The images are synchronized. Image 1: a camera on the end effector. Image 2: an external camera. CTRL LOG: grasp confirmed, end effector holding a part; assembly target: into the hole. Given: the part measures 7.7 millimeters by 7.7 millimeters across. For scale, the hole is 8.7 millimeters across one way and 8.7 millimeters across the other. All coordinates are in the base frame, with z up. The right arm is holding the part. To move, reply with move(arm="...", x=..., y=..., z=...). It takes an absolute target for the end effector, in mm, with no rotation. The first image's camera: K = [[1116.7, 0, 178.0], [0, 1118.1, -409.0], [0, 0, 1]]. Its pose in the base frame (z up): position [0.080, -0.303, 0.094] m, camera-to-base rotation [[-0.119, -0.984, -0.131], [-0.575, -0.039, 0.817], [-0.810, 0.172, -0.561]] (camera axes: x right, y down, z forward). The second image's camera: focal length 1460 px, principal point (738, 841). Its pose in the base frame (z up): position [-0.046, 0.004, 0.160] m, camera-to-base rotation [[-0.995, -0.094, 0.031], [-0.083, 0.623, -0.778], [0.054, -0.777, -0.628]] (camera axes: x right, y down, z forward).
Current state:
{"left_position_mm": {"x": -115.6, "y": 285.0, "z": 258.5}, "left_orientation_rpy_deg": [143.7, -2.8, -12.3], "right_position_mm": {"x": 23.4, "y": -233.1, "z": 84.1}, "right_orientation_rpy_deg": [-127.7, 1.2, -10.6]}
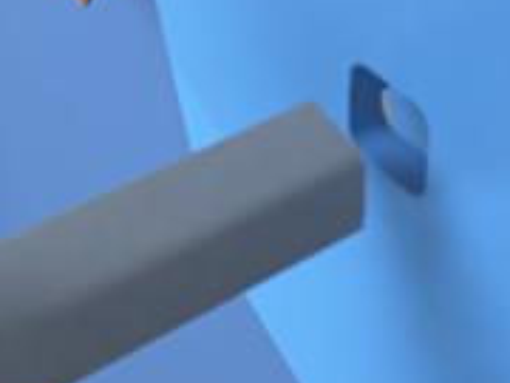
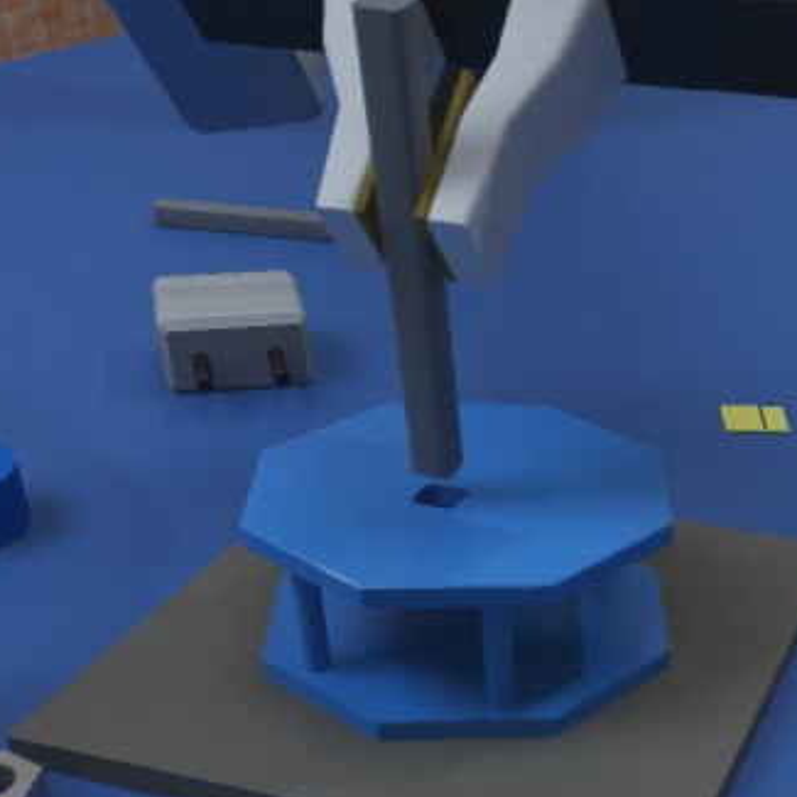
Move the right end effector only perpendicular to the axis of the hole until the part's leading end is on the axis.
move(arm="right", x=23.4, y=-233.0, z=84.1)

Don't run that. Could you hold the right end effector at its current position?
move(arm="right", x=23.4, y=-233.1, z=84.1)
